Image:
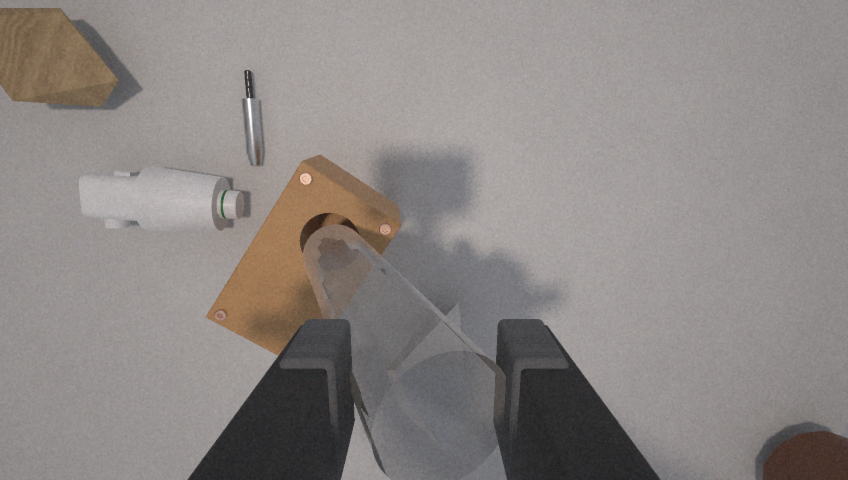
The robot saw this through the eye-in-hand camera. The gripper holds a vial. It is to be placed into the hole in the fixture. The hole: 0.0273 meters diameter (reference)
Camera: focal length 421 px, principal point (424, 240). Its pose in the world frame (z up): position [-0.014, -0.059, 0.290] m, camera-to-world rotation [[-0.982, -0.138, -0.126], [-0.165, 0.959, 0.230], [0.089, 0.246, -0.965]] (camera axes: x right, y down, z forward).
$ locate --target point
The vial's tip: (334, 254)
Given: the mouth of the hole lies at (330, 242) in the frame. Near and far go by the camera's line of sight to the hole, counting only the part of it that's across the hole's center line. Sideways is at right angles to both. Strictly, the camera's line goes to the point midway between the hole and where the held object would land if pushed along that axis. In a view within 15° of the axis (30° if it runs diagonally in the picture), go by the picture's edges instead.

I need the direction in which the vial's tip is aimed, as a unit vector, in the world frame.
[0.27, 0.06, -0.96]
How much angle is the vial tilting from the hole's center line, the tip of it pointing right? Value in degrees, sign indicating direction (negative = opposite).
-14
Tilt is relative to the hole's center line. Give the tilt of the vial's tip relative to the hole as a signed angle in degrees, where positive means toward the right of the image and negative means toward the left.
-14°
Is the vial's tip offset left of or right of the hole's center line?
Right
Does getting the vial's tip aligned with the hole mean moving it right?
No
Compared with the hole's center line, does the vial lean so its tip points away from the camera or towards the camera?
Away
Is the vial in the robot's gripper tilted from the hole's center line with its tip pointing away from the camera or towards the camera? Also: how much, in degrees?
8° away
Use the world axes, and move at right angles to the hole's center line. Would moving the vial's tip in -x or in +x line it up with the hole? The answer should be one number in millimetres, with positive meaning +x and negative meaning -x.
4
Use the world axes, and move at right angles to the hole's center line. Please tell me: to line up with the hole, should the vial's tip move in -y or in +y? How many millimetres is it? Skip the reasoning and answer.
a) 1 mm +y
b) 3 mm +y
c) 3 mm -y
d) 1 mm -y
d
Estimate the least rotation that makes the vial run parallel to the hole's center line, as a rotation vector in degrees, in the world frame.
[-4, 15, 0]
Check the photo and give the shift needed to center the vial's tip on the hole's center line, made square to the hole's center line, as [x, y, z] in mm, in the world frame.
[3.7, -1.0, 0.0]
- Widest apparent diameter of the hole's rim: 61 px
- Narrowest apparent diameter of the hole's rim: 57 px
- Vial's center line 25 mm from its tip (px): (345, 271)
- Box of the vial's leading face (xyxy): [306, 227, 361, 280]
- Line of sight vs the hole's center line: 16°
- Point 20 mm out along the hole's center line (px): (324, 254)
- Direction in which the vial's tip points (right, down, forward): [-0.36, -0.21, 0.91]
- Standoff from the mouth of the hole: 15 mm
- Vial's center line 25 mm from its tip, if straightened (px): (326, 273)
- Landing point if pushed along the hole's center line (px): (338, 245)
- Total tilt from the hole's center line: 16°
